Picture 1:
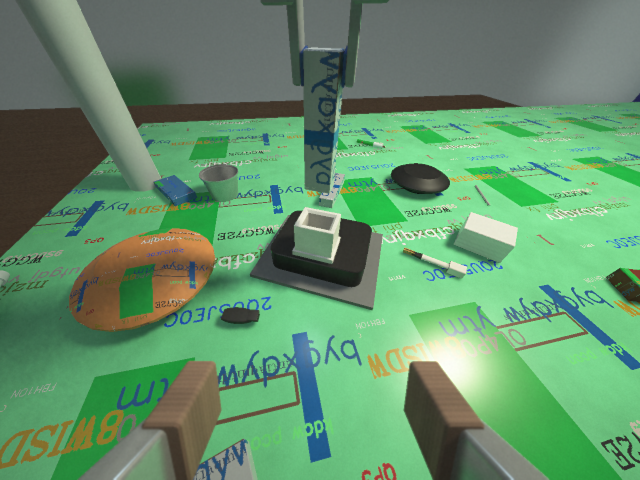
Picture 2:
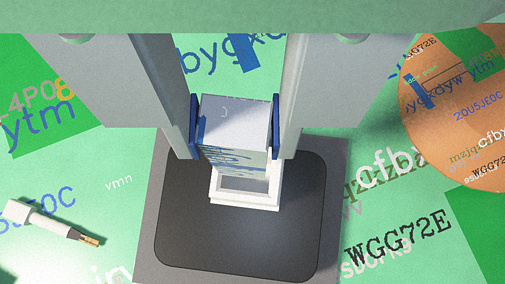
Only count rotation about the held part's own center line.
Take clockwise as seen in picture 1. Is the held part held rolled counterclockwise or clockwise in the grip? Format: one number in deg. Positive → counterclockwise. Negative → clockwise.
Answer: -7.1
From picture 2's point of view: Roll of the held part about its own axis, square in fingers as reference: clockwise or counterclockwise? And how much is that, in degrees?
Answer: Clockwise, 7.1°
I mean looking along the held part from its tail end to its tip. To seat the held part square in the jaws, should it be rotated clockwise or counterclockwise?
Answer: Counterclockwise
